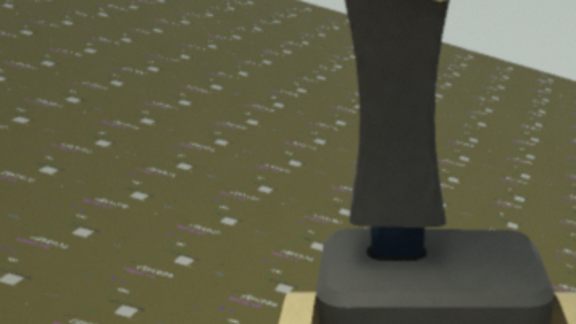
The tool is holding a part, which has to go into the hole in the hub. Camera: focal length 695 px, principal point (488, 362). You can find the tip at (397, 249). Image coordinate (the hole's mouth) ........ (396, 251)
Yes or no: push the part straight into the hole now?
Yes. It's lined up and straight, so push it straight in.
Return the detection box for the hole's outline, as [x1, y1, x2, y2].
[366, 242, 427, 261]
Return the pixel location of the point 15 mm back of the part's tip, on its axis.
(397, 133)
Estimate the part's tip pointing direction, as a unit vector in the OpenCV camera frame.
[-0.07, 0.81, 0.58]
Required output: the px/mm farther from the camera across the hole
3.5
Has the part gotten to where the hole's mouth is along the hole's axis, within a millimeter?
Yes
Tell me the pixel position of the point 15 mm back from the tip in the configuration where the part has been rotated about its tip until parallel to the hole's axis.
(397, 133)
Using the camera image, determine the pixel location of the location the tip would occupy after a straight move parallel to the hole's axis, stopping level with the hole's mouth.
(397, 250)
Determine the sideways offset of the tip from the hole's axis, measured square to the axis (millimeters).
0
